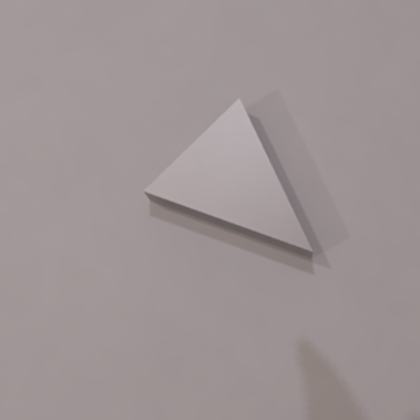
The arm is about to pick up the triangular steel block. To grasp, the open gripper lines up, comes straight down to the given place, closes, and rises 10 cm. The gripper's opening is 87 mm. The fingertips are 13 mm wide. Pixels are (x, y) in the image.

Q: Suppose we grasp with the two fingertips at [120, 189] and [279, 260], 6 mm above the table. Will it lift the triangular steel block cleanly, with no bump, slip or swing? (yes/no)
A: no
